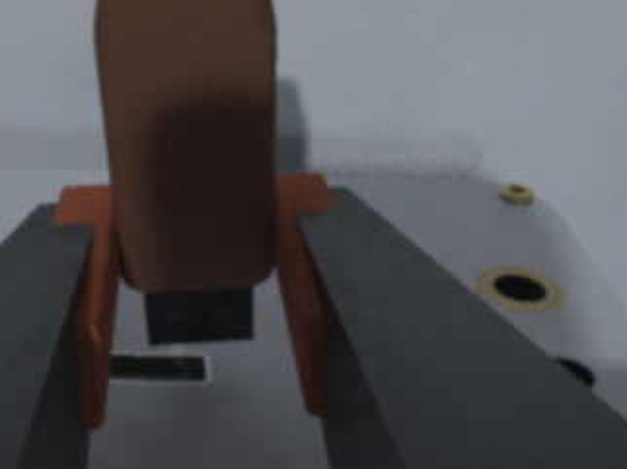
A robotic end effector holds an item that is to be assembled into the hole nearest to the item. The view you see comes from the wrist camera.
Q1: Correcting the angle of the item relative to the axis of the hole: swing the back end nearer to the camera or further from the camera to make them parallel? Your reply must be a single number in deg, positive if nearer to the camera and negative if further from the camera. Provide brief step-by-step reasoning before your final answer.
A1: If it were straight, the item would be seen about 57° from end-on
It's seen about 36° from end-on
Its back end leans 57 - 36 = 21° nearer to the camera, so its leading end points further from the camera
Answer: -21

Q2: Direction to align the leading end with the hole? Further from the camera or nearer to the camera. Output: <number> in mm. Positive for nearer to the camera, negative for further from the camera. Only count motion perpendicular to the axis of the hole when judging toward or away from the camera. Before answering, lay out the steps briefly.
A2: Leading end at [200, 328], hole at [151, 368]
Gap along the axis ≈ 4.6 mm
Pushed straight in, it lands at [198, 362]
Its miss has a component of 8.5 px further from the camera
Scale that way ≈ 5.14 px/mm
Offset = 8.5 / 5.14 = 1.7 mm
Answer: 1.7

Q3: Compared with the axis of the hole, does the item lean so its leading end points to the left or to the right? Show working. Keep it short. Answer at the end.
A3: Leading end at [200, 328]
30 mm back along its center line: [191, 142]
If it were straight, that would be at [217, 84]
The difference has a component of 23.8 px to the left
At about 9.86 px/mm, that's 23.8 / 9.86 = 2.4 mm
Its back end leans asin(2.4 / 30) = 5° that way, so its leading end points to the right
Answer: right

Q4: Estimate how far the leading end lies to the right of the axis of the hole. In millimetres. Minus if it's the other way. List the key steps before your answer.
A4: Leading end at [200, 328], hole at [151, 368]
Gap along the axis ≈ 4.6 mm
Pushed straight in, it lands at [198, 362]
Its miss has a component of 46.6 px to the right
Scale that way ≈ 8.75 px/mm
Offset = 46.6 / 8.75 = 5.3 mm
Answer: 5.3
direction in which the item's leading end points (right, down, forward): [0.01, 0.75, 0.66]
